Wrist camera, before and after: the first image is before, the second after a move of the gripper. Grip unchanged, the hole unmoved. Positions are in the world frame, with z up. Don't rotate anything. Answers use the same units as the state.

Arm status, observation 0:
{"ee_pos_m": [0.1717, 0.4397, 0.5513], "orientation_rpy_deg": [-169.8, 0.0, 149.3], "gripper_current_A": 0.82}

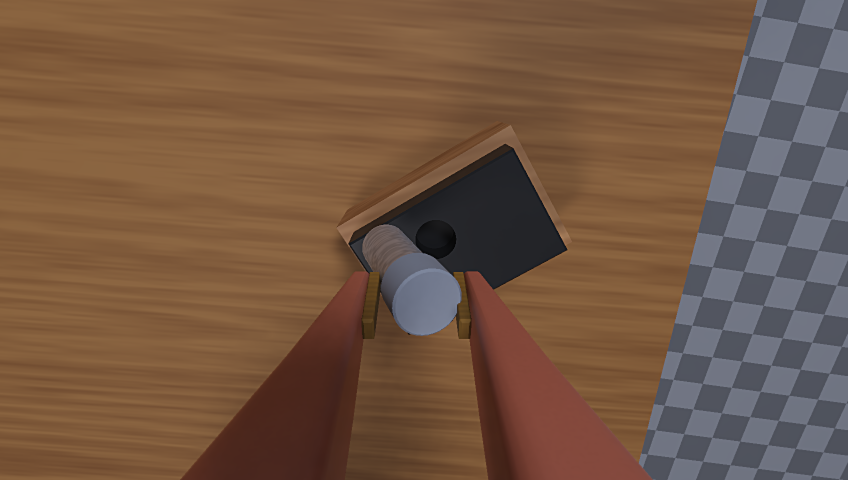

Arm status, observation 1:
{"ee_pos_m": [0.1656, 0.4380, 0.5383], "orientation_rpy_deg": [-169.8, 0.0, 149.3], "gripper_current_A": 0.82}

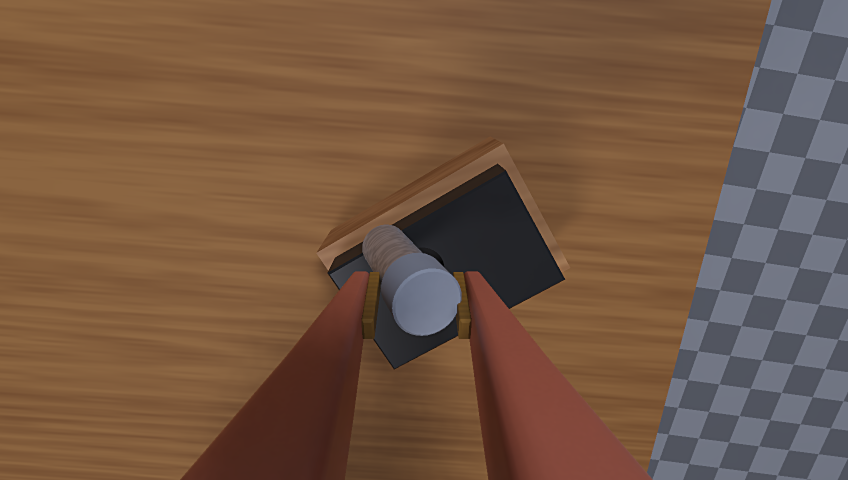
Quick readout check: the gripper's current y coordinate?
0.4380
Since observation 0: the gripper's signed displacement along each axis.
[-0.0061, -0.0017, -0.0130]
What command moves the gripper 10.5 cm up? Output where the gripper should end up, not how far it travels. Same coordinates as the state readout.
[0.1656, 0.4380, 0.6433]
